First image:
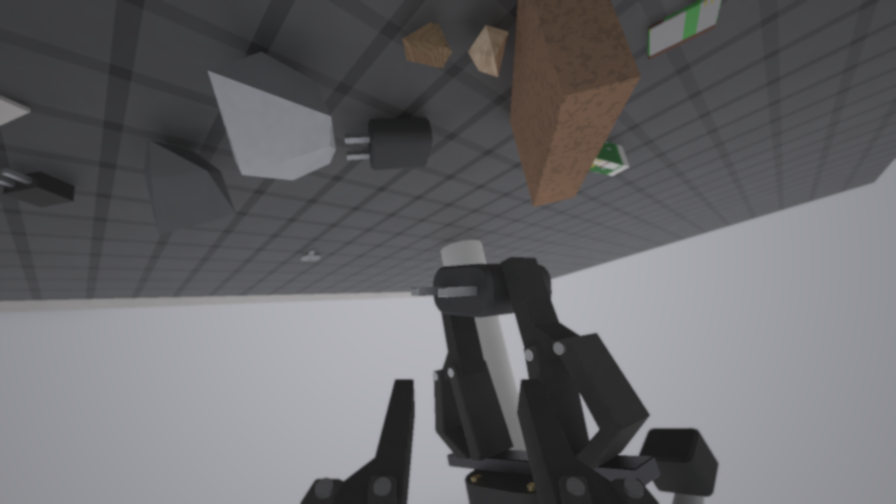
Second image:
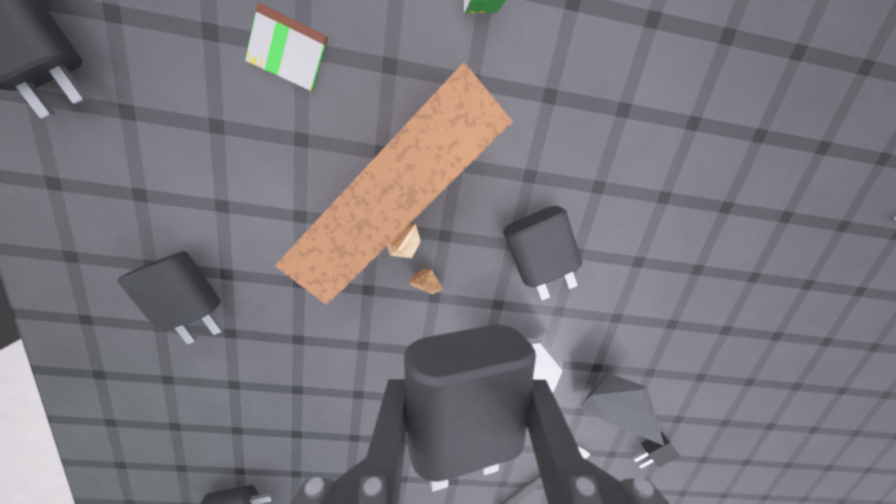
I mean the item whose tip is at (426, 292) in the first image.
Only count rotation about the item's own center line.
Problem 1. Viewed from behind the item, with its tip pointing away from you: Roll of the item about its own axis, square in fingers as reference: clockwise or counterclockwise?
Counterclockwise
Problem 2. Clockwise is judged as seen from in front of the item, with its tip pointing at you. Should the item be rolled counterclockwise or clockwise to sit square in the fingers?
Counterclockwise
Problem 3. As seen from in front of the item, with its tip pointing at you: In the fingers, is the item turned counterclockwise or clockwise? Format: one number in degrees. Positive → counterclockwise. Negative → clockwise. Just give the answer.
-18.1
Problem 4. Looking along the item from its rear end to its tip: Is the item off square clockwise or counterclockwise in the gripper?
Counterclockwise
